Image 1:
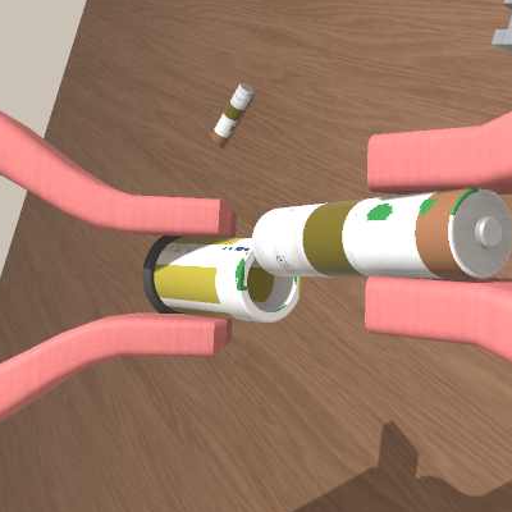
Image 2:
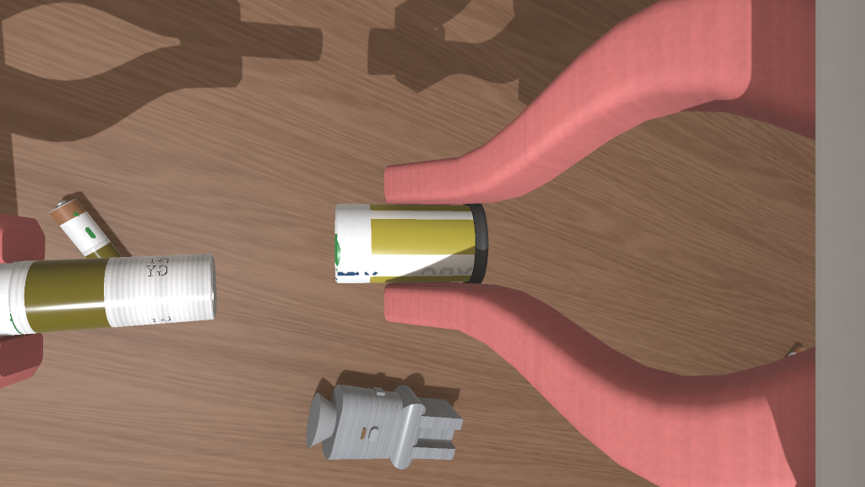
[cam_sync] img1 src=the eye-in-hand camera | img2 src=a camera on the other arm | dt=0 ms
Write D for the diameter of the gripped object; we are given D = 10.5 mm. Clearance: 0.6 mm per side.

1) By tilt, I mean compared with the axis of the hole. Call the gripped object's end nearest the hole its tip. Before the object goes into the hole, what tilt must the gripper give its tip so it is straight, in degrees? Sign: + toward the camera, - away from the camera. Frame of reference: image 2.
+9.9°

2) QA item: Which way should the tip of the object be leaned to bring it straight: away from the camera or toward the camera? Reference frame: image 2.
The tip should be leaned 9.9° toward the camera.
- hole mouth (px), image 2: x=335, y=243

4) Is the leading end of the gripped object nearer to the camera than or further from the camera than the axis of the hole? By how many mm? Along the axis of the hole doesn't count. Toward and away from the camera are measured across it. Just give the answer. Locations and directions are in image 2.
nearer, 14.3 mm
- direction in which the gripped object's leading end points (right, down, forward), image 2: [0.94, -0.04, 0.34]
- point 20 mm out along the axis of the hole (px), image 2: x=227, y=243
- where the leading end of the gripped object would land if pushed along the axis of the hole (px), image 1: x=206, y=240
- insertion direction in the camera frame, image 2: [0.99, 0.00, 0.17]

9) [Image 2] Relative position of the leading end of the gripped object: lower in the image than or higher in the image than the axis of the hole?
lower

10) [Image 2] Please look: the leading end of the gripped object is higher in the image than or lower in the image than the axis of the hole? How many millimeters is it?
lower, 7.4 mm
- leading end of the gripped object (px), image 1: x=281, y=242
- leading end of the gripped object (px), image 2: x=214, y=286
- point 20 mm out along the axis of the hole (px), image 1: x=351, y=286
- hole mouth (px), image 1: x=272, y=280
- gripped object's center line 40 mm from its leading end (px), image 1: x=460, y=233
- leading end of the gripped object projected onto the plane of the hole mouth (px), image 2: x=334, y=284

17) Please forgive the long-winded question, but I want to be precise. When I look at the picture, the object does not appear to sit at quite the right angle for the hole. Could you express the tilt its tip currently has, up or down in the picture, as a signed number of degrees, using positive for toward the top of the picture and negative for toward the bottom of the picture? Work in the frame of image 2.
+2.4°

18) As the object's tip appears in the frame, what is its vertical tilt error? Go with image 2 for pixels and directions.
Tip tilted up
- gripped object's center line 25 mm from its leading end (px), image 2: x=27, y=297
